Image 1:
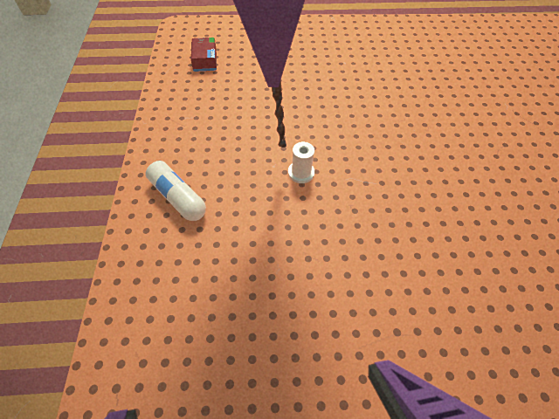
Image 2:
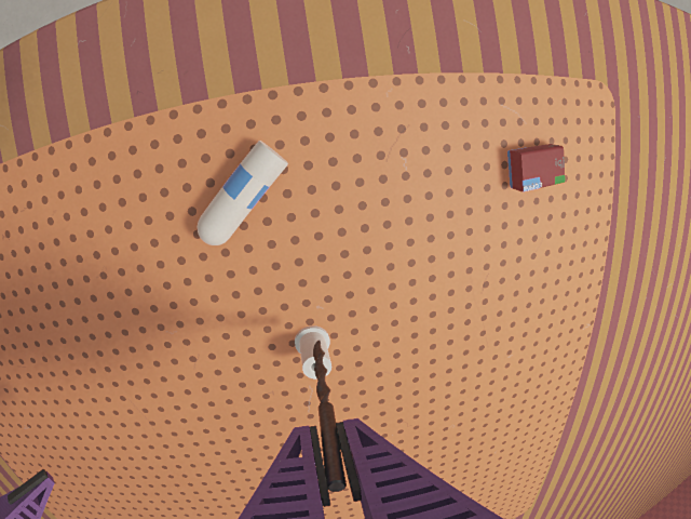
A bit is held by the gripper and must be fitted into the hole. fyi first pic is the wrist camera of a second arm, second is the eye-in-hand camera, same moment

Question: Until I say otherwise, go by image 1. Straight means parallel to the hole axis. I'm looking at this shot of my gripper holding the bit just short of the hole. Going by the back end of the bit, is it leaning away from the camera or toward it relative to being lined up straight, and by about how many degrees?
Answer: Toward the camera, 3°

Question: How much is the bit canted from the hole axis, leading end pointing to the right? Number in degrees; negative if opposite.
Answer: 5

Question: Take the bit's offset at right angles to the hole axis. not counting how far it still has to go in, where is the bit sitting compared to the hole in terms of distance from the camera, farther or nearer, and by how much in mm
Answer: farther, 0.9 mm

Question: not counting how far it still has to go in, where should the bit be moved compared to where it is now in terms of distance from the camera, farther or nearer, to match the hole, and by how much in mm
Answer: nearer, 0.9 mm

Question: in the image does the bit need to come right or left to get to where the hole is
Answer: right

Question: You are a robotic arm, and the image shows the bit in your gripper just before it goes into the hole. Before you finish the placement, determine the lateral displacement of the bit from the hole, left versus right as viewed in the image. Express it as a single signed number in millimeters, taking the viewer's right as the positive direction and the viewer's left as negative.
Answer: -12.6 mm
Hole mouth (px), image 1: [303, 149]
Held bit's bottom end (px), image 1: [282, 145]
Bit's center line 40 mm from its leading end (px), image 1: [277, 92]
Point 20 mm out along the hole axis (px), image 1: [306, 124]
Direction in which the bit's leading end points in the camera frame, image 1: [0.07, 0.50, 0.86]
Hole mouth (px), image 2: [317, 367]
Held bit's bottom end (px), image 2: [318, 345]
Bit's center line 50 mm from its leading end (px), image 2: [328, 426]
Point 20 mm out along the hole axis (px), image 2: [323, 398]
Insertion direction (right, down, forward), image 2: [-0.18, -0.34, 0.92]
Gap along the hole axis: 1.3 mm
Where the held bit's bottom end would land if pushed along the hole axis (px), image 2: [317, 343]
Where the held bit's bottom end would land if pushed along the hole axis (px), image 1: [282, 147]

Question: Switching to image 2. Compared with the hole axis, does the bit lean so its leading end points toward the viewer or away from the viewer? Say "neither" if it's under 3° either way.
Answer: Away

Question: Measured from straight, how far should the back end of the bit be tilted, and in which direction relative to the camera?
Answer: 5°, away from the camera
